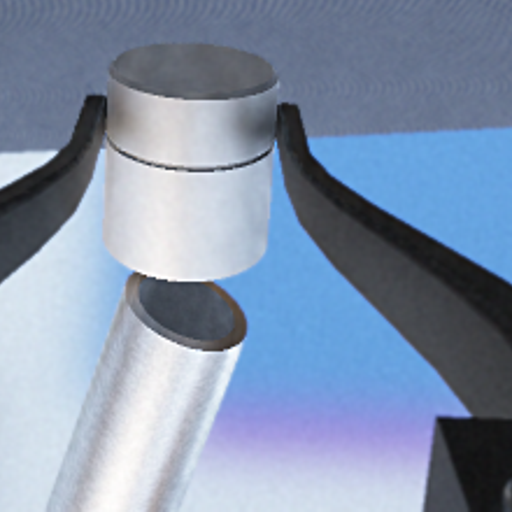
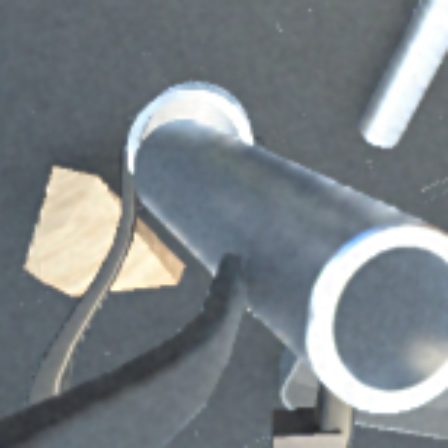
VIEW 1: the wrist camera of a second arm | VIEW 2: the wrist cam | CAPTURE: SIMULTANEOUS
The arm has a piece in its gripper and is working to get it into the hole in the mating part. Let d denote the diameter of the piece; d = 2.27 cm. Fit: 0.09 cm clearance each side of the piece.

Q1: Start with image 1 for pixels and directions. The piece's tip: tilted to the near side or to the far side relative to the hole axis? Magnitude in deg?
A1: far side, 1°
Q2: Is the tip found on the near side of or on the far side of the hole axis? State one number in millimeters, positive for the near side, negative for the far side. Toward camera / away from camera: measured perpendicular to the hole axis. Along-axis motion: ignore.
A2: 3
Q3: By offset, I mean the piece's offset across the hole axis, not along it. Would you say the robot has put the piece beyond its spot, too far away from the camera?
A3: No
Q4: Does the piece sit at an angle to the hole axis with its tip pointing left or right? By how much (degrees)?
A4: right, 16°
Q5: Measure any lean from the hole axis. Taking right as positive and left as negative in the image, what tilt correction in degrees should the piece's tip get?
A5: -16°
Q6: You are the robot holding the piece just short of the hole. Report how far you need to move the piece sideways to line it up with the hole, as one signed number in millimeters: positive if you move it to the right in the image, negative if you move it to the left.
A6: -1 mm
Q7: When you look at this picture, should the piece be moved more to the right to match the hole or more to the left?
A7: left
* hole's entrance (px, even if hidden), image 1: (185, 234)
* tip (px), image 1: (186, 305)
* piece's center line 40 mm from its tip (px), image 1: (115, 497)
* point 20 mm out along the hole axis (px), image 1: (179, 337)
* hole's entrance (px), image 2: (190, 150)
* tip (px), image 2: (183, 169)
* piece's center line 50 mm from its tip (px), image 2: (247, 213)
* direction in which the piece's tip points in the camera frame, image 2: [-0.41, -0.06, 0.91]
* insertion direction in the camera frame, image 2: [-0.14, -0.05, 0.99]
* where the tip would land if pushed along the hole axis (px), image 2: (186, 161)
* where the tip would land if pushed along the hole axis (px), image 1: (189, 242)
